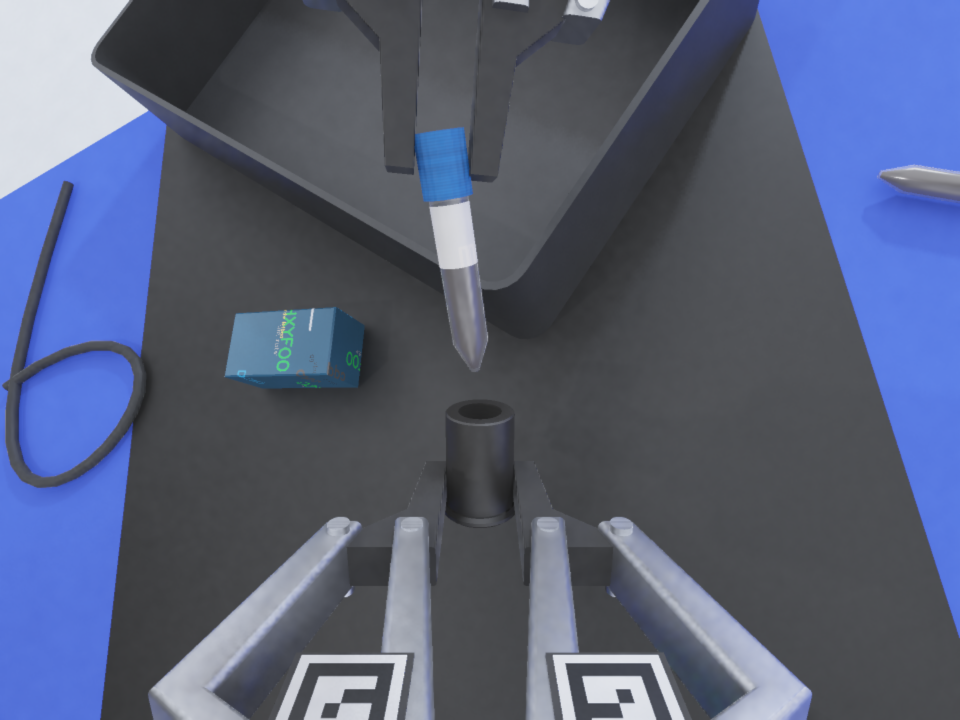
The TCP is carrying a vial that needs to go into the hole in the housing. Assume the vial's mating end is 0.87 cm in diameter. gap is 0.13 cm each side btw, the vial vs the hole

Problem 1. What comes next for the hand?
Swing the vial's rear end 8 degrees right and 8 degrees away from the camera, pivoting on its leading end. Shift the vial 1.3 mm right. Then push it straight in.
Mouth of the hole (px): [480, 410]
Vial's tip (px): [475, 370]
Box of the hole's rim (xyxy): [458, 403, 501, 419]
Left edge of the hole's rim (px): [458, 410]
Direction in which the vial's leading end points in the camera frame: [0.14, 0.91, 0.40]
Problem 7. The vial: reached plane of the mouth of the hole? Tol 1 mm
No
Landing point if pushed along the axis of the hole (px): [475, 410]
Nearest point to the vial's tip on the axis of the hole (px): [480, 370]
